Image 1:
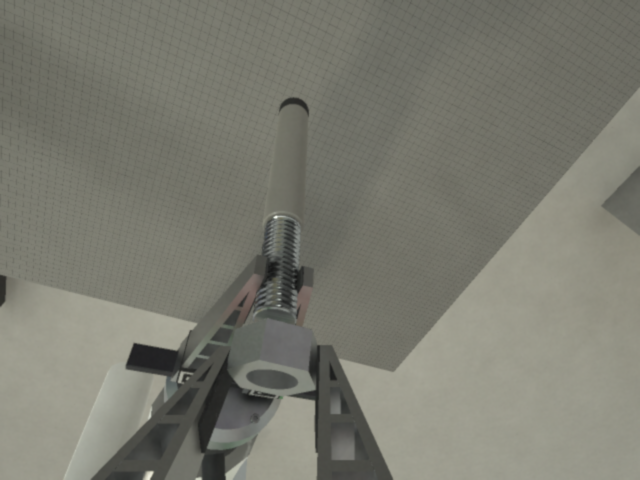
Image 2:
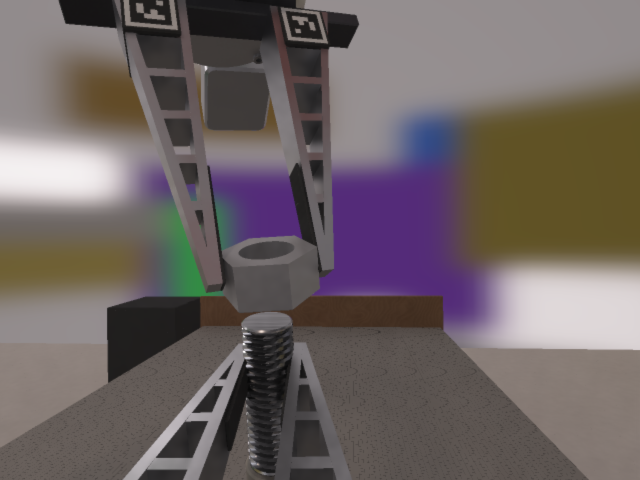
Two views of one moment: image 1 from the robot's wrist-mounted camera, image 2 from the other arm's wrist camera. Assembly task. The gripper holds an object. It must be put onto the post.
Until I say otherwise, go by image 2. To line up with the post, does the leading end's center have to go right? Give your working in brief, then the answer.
Leading end at (271,292), post at (266,320)
Gap along the axis ≈ 8.3 mm
Pushed straight on, it lands at (272,317)
Its miss has a component of 5.8 px right
Scale that way ≈ 3.3 px/mm
Offset = 5.8 / 3.3 = 1.8 mm
=> no
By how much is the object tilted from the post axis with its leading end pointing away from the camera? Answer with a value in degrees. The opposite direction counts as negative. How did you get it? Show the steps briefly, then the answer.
Leading end at (271,292)
10 mm back along its center line: (267,261)
If it were straight, that would be at (269,260)
The difference has a component of 0.8 px toward the camera
At about 0.8 px/mm, that's 0.8 / 0.8 = 1.0 mm
Its rear end leans asin(1.0 / 10) = 6° that way, so its leading end points away from the camera
=> 6
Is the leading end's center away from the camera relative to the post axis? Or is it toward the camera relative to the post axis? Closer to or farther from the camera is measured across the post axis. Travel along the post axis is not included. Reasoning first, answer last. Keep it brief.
Image 2: leading end at (271,292), post at (266,320)
Image 1: leading end at (278,339), post at (274,320)
Let g be the gap along the axis, d the offset away from image 2's camera, and s the offset to the right in image 2
s ≈ 1.7 mm
In image 2 it looks 8.4 mm out along the axis: 0.93 g + 0.38 d = 8.4
In image 1 it looks 6.0 mm out along the axis: 0.84 g - 0.55 d + 0.05 s = 6.0
Solving: g = 8.3 mm, d = 1.9 mm
=> away
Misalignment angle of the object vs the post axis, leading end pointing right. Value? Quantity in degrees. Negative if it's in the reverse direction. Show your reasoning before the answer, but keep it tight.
Leading end at (271,292)
10 mm back along its center line: (267,261)
If it were straight, that would be at (269,260)
The difference has a component of 2.0 px left
At about 3.38 px/mm, that's 2.0 / 3.38 = 0.6 mm
Its rear end leans asin(0.6 / 10) = 3° that way, so its leading end points right
=> 3
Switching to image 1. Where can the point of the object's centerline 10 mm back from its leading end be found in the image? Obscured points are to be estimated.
(273,368)
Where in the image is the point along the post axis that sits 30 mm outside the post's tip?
(266,406)
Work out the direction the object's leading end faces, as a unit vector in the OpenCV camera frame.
[0.09, -0.76, 0.64]
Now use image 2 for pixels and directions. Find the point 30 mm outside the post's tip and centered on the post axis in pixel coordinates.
(262,222)
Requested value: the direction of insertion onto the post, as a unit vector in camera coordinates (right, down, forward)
[0.03, 0.98, 0.18]
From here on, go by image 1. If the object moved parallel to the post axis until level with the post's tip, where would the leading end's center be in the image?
(280,318)
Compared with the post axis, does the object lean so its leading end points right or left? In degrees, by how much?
right, 4°
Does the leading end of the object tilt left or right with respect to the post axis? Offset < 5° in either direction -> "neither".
neither
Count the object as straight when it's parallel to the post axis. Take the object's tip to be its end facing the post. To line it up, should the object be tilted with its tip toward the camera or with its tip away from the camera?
Tilt it 6° with its tip away from the camera.
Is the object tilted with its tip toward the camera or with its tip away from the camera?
It's tilted 6° with its tip toward the camera.
